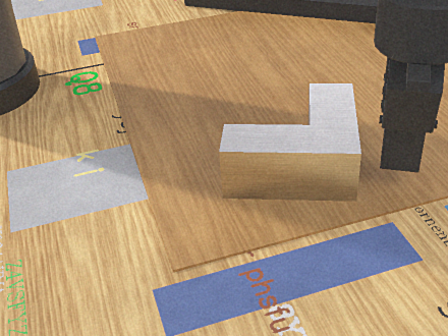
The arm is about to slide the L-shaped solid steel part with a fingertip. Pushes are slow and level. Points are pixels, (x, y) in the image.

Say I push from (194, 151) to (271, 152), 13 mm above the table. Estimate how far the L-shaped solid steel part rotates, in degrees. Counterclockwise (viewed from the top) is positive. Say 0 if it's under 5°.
0

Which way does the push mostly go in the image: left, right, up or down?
right
